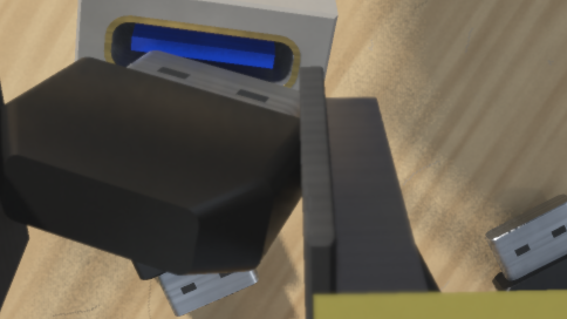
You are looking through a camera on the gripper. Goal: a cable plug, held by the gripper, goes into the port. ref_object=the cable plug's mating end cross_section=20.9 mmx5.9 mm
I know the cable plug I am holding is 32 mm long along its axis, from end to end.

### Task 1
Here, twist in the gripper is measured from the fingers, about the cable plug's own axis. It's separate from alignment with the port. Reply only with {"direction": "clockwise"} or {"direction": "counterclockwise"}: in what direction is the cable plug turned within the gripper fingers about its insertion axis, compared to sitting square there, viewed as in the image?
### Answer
{"direction": "clockwise"}

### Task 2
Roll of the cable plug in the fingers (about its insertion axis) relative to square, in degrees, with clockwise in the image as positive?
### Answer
13°

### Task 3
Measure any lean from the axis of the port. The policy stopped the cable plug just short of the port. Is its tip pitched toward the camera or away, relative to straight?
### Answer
Its tip is pitched away from the camera.

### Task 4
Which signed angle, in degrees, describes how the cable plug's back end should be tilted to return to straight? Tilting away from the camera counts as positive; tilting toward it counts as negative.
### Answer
+7°

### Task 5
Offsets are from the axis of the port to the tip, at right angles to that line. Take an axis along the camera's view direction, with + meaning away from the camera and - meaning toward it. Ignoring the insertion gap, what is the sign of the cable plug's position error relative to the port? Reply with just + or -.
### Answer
+

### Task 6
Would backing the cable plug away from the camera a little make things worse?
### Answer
Yes

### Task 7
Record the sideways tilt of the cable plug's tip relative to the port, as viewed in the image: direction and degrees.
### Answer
Right, 18°

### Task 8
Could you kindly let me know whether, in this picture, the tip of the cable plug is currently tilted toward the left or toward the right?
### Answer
The tip is tilted toward the right.

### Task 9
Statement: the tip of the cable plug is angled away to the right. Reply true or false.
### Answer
true

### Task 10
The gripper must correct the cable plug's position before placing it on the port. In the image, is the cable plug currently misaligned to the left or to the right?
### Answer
To the right
